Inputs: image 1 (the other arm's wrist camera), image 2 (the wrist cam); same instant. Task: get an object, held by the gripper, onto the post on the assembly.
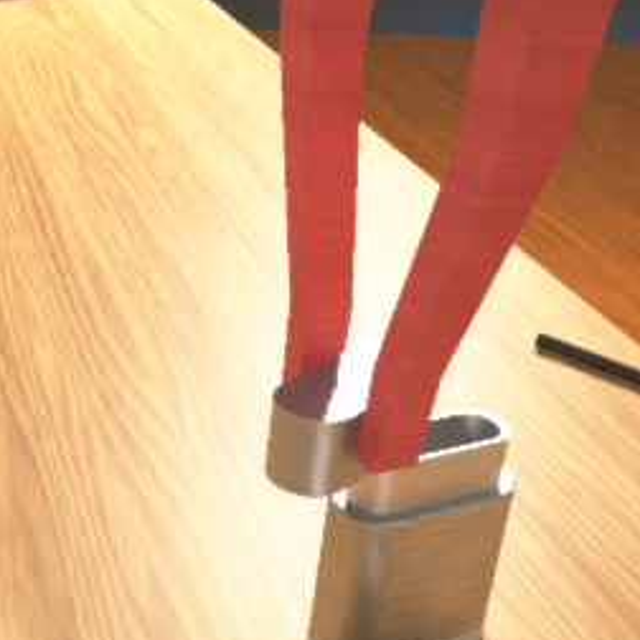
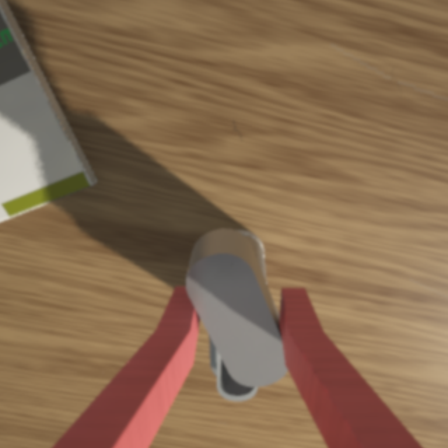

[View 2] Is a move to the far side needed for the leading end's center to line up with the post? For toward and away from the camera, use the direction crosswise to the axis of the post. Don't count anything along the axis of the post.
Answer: yes
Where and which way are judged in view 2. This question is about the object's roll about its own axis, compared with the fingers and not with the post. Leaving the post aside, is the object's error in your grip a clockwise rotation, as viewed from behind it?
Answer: No
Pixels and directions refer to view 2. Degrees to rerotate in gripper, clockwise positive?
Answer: +22°
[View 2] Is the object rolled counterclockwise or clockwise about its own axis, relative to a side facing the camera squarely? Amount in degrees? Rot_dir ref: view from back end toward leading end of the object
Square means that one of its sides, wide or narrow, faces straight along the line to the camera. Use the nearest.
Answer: counterclockwise, 21 degrees
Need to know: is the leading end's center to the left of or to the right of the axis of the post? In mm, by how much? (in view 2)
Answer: right, 0.5 mm
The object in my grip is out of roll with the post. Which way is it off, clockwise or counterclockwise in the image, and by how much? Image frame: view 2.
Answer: Counterclockwise, by 22°.
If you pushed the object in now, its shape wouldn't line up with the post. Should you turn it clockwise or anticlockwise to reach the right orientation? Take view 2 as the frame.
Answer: Turn it clockwise.
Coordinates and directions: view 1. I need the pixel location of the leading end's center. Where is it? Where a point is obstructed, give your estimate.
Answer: [344, 452]
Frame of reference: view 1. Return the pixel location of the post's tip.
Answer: [433, 435]
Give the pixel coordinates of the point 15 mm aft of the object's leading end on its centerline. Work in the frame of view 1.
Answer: [352, 394]
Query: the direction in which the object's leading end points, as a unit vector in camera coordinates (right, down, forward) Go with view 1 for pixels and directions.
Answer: [-0.10, 0.90, 0.43]
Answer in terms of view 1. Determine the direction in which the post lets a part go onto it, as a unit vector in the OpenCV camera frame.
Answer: [-0.10, 0.89, 0.44]
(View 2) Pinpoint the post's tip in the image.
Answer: [237, 356]
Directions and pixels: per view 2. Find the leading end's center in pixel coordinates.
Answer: [240, 294]
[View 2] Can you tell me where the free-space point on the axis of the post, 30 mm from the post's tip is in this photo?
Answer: [236, 417]
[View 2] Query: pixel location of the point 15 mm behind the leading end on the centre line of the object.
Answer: [240, 319]
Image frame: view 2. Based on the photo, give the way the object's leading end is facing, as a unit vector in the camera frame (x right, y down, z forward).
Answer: [0.02, -0.52, 0.85]
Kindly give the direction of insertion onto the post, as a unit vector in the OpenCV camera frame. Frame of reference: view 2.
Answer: [0.03, -0.52, 0.86]
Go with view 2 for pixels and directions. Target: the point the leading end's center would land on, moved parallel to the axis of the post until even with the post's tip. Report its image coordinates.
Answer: [240, 294]
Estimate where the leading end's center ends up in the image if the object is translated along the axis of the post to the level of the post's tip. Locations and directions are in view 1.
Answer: [344, 454]
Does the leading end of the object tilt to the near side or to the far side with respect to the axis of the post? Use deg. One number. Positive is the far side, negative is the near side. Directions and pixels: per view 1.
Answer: -1
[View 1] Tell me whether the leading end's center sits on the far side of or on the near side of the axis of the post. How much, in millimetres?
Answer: near side, 15.5 mm
